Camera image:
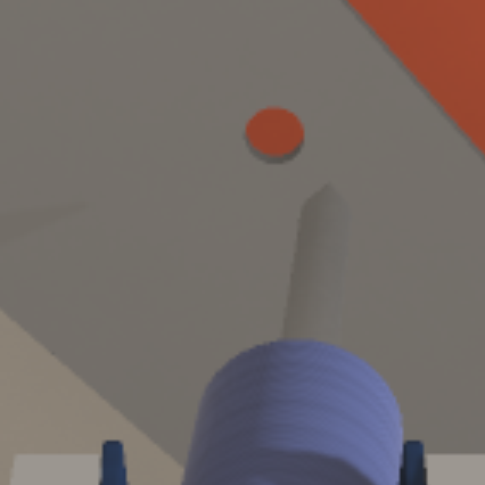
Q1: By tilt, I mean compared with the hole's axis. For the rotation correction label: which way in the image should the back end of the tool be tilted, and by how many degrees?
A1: Right, 2°

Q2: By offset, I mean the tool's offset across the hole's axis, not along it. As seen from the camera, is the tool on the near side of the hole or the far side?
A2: near

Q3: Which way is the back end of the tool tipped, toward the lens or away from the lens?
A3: Toward the lens

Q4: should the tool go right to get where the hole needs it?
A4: no
